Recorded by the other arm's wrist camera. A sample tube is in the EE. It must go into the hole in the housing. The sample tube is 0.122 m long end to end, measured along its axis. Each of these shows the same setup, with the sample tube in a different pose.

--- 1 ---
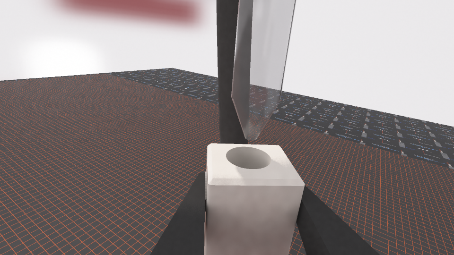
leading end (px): (250, 138)

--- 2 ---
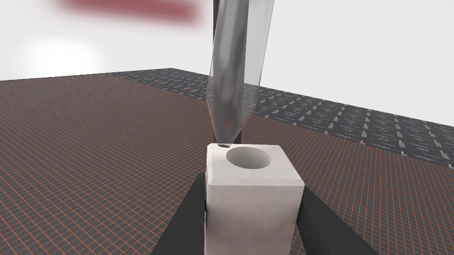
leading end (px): (223, 146)

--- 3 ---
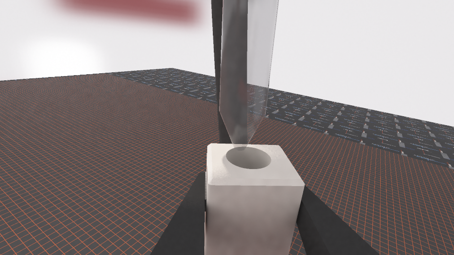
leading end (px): (239, 148)

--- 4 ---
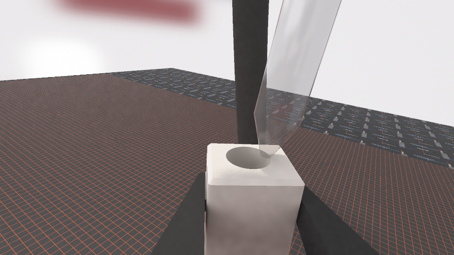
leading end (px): (265, 155)

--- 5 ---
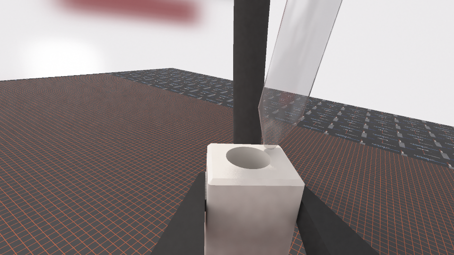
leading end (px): (268, 147)
